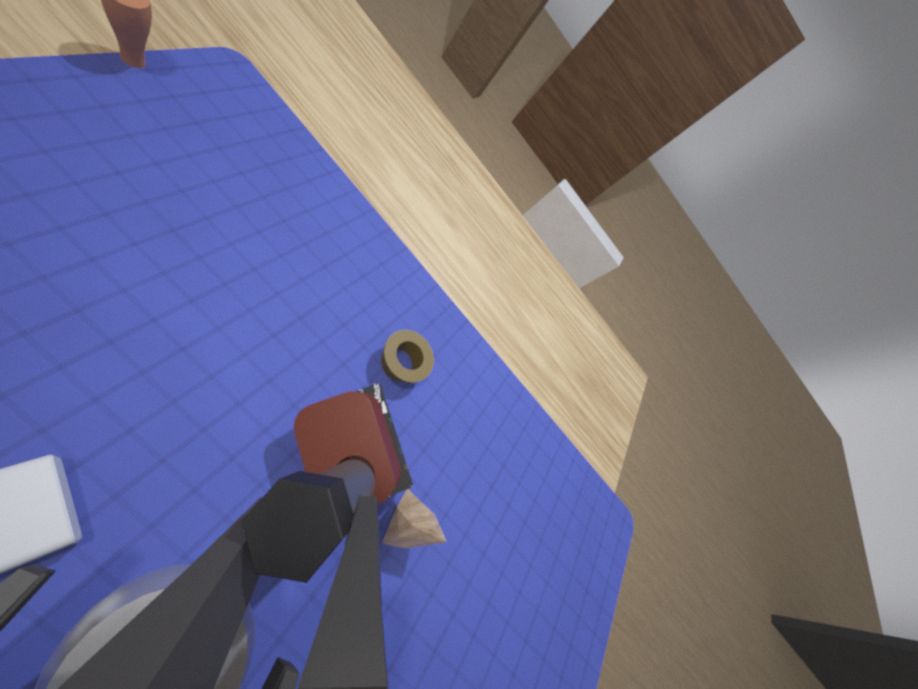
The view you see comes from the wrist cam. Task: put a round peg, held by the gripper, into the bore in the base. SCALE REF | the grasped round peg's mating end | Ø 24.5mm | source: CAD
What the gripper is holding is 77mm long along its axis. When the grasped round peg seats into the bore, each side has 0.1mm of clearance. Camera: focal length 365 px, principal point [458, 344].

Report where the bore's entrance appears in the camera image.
[353, 477]
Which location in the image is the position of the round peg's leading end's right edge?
[371, 483]
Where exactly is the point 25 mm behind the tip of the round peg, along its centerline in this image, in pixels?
[338, 494]
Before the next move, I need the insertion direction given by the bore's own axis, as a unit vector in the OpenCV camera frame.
[-0.04, 0.18, 0.98]
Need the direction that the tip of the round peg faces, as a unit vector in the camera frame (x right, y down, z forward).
[-0.04, 0.18, 0.98]
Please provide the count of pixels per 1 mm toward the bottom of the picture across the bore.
1.8
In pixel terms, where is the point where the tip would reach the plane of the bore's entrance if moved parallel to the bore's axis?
[359, 477]
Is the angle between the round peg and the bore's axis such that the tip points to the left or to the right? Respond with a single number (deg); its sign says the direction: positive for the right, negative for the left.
0
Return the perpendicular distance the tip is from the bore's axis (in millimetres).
4 mm
